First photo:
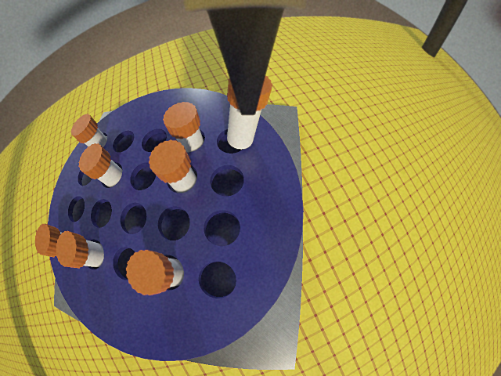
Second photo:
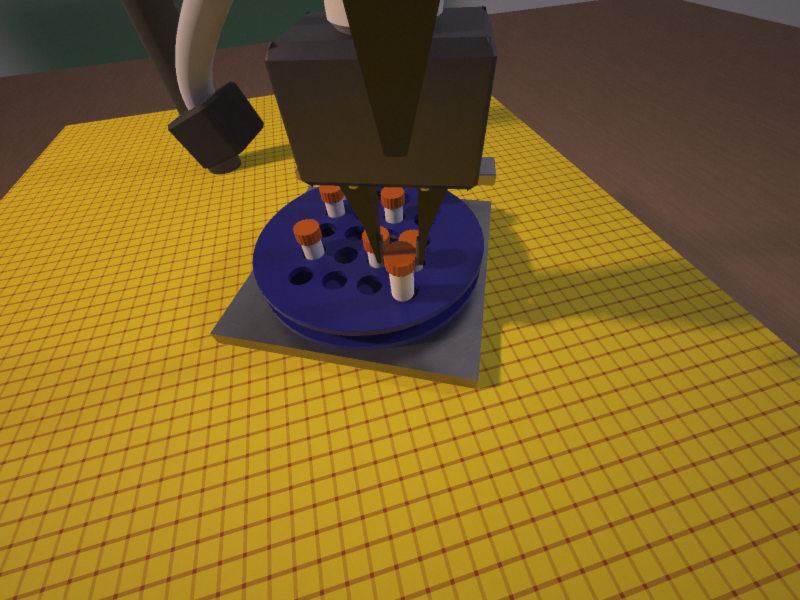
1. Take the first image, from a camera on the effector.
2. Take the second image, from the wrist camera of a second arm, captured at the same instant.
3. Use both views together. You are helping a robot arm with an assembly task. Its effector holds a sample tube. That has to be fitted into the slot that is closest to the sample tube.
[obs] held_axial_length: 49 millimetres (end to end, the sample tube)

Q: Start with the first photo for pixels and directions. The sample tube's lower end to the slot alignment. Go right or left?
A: Left
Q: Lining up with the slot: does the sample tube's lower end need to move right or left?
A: Left
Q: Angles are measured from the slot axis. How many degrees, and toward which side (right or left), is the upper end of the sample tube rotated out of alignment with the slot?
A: 9° to the right
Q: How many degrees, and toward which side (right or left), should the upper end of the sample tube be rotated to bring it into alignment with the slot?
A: 9° to the left
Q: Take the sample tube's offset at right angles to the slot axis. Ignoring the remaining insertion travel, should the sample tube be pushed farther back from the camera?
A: Yes.
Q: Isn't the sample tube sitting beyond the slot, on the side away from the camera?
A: No
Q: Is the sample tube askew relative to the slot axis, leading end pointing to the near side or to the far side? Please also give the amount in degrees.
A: 0 degrees
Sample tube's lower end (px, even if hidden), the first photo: (239, 139)
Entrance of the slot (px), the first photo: (231, 140)
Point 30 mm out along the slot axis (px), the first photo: (227, 110)
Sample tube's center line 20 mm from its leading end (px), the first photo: (243, 119)
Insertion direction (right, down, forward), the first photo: [0.01, 0.37, 0.93]
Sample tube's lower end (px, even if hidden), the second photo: (402, 292)
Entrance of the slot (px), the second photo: (405, 289)
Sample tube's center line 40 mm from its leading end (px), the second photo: (400, 261)
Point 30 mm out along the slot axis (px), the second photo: (404, 262)
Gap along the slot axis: 3.2 mm
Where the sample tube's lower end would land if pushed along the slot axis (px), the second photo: (403, 294)
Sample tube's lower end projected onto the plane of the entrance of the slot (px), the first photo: (240, 141)
